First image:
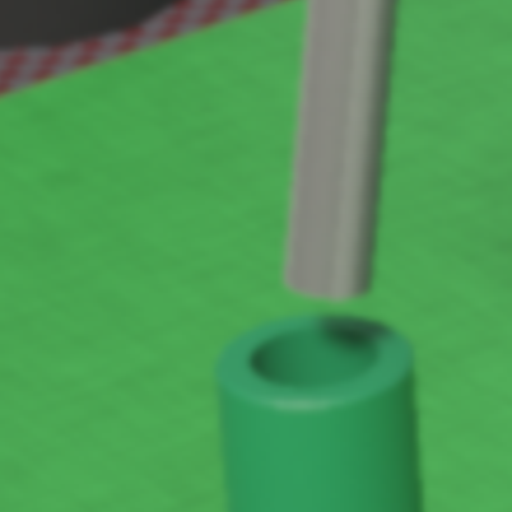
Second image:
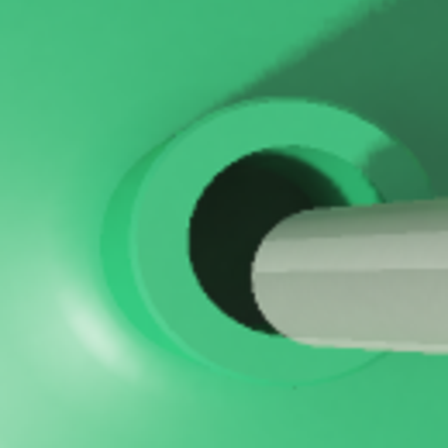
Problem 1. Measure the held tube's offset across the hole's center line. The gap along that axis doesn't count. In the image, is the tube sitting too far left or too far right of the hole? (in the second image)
Right
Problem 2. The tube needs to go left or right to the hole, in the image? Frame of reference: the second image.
Left
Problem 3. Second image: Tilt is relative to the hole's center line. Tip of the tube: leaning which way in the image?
Left
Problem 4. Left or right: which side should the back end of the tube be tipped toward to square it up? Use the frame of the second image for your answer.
Left
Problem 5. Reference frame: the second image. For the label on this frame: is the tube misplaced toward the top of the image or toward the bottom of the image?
Bottom
